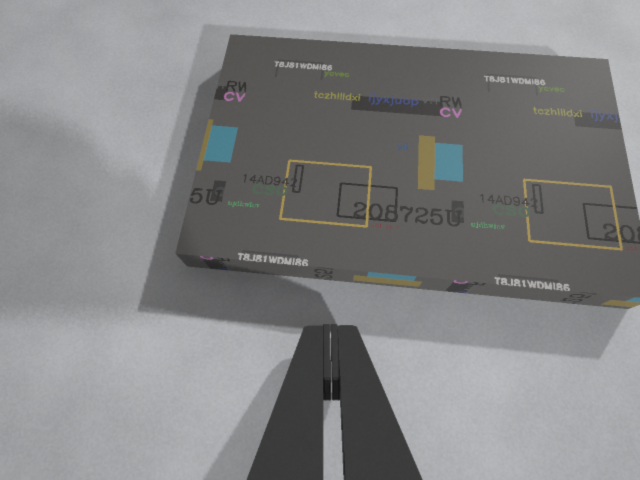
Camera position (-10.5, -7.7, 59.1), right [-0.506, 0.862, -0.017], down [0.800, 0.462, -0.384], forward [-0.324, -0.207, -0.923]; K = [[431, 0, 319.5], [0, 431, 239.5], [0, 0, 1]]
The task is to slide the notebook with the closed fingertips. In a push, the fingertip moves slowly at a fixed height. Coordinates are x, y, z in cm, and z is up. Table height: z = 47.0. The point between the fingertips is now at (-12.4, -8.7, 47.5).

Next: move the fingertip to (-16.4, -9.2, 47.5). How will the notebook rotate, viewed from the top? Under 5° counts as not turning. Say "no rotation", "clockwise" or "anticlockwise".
no rotation
